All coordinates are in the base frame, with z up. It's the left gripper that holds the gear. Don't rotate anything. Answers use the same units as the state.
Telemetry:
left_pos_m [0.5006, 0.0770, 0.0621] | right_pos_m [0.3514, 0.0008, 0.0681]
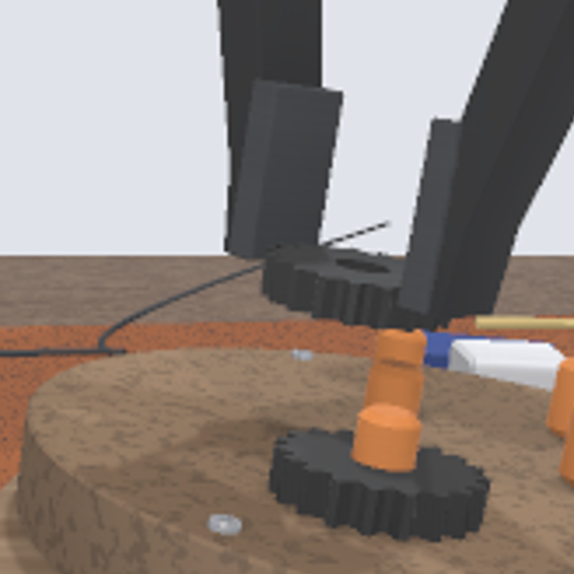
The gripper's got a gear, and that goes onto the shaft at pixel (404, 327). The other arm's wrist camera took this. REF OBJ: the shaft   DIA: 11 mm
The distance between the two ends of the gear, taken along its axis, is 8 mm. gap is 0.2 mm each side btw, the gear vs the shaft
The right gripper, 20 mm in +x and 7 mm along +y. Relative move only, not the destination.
[0.0200, 0.0070, 0.0000]
